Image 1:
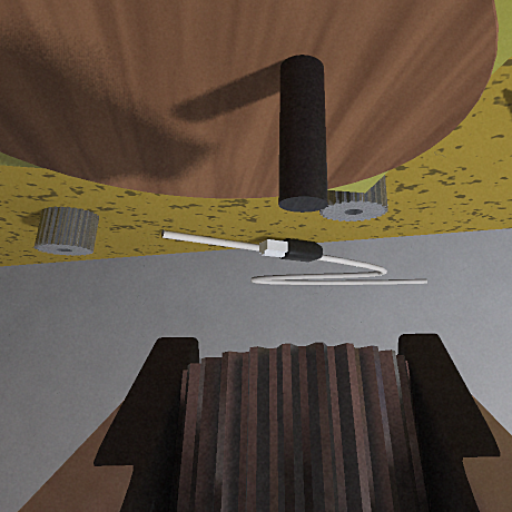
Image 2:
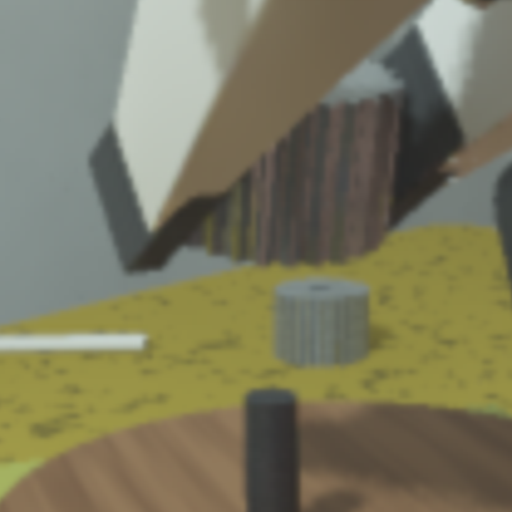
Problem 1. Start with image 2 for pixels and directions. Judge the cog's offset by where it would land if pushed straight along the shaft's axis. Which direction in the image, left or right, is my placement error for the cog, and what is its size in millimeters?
Right, 0.9 mm
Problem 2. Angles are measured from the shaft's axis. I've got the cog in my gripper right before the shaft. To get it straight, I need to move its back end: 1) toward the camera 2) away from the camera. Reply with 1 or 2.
2
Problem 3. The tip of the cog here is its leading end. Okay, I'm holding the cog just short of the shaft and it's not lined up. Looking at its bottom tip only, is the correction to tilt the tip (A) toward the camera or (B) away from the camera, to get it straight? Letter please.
A
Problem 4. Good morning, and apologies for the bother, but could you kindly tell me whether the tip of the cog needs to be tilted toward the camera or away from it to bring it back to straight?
Toward
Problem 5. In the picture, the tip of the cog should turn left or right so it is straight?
right
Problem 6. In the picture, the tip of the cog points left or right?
left
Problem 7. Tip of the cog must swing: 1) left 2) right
2
